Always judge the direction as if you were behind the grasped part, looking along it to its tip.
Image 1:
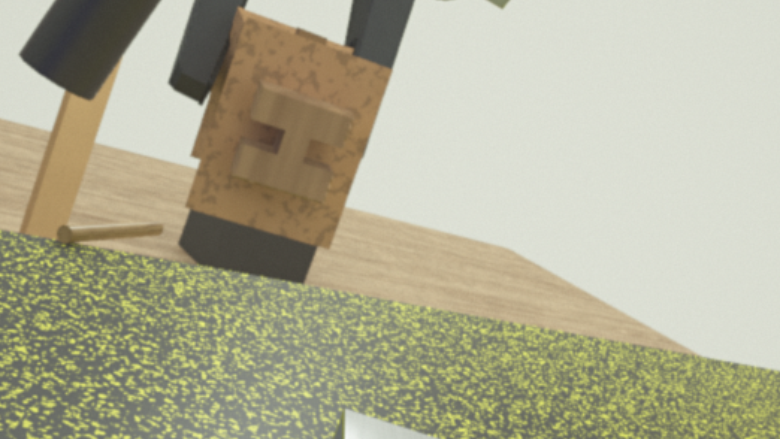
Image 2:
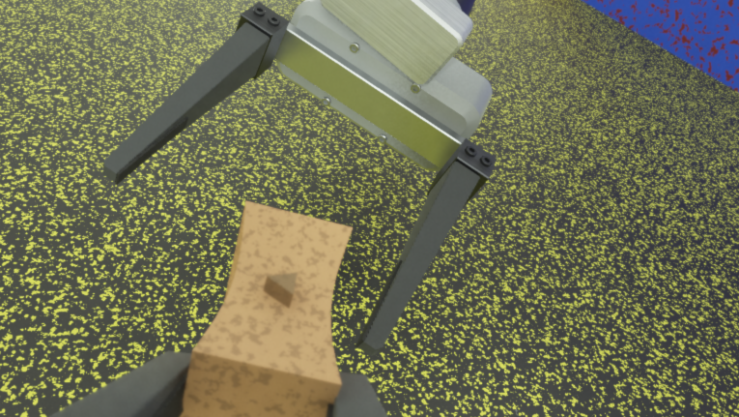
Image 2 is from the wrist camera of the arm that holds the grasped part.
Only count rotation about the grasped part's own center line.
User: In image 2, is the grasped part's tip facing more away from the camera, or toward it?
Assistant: Away

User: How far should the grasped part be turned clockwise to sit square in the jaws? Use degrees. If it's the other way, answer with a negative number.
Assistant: -9

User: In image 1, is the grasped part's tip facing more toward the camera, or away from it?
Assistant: Toward
